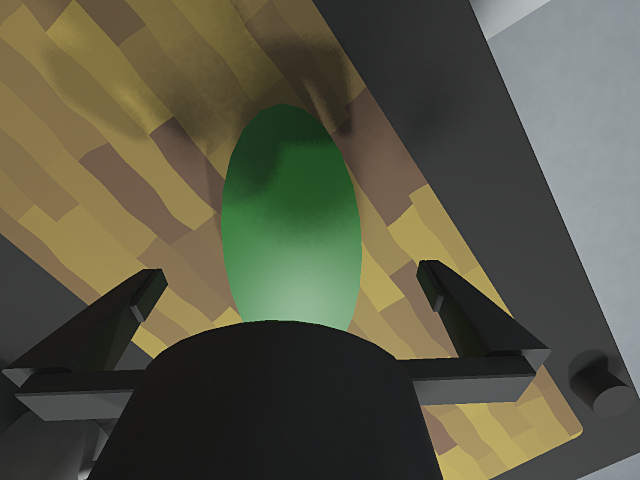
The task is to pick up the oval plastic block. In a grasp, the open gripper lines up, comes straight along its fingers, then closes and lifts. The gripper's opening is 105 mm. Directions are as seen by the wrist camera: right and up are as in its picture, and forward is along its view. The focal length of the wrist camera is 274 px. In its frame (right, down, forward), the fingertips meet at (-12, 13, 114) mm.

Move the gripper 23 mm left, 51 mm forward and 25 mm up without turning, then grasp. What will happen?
A finger hits the oval plastic block on the way in.
